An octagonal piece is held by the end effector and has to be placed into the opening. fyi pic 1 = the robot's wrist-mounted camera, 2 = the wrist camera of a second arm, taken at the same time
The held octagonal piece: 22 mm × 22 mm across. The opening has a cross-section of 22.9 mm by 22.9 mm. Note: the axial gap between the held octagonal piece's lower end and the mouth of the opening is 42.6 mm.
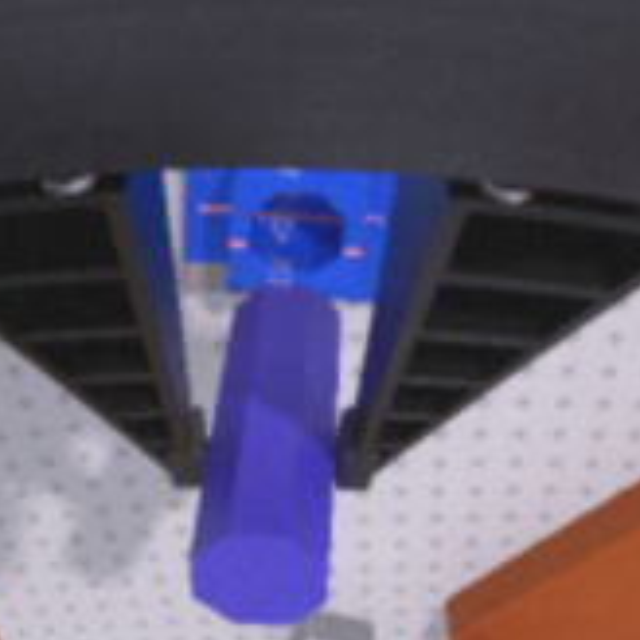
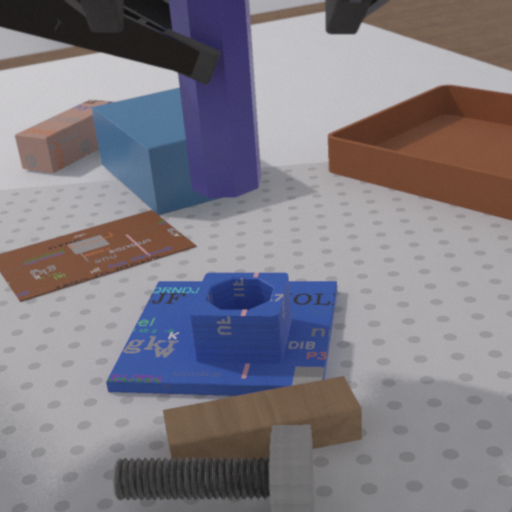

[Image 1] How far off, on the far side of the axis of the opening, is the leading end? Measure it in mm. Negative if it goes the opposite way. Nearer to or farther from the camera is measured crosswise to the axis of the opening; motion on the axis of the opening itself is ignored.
-0.3
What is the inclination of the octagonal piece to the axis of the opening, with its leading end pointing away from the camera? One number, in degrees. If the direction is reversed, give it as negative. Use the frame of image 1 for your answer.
-1.0
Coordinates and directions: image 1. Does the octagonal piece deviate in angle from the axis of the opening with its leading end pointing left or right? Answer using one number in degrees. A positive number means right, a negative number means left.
3.1
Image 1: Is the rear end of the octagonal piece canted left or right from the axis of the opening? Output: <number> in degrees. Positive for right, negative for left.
-3.1
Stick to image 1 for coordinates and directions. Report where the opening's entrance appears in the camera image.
(297, 235)
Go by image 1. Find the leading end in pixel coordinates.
(287, 327)
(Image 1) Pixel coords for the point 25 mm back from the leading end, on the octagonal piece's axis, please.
(278, 401)
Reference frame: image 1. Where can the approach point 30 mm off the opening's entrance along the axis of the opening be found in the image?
(296, 298)
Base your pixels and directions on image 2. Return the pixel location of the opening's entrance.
(240, 293)
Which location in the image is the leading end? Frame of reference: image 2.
(226, 182)
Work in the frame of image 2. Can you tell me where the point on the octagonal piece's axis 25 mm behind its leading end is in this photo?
(219, 109)
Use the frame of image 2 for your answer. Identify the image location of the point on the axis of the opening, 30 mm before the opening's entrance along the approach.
(232, 215)
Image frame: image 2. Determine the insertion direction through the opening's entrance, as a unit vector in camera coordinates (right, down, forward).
[0.10, 0.85, 0.52]
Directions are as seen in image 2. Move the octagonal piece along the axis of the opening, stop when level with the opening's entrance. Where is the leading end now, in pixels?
(238, 295)
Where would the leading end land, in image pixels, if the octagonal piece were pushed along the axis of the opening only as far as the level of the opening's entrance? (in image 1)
(289, 233)
